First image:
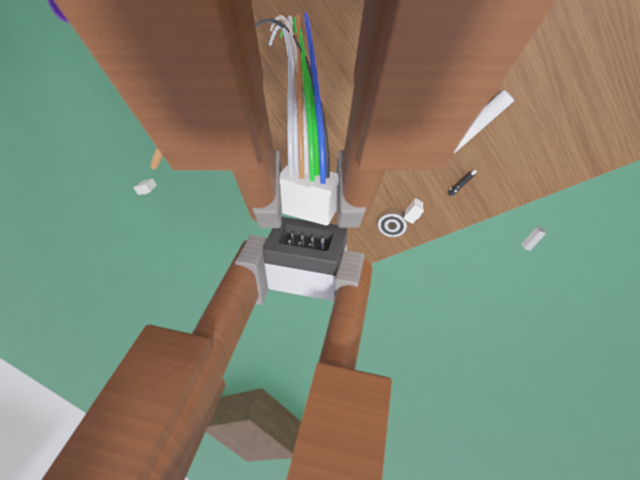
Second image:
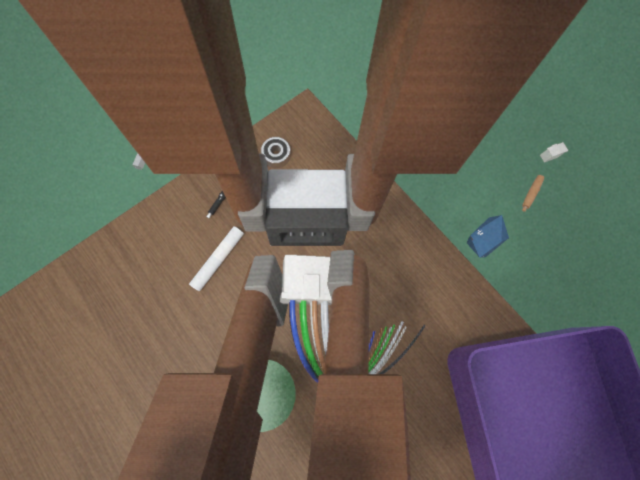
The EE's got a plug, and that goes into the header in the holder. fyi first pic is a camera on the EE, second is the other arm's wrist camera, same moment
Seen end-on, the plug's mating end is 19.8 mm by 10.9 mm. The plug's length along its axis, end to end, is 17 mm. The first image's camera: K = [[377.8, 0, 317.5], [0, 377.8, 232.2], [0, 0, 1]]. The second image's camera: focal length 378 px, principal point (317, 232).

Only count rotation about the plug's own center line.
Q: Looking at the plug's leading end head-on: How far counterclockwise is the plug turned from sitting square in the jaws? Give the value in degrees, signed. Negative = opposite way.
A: +23
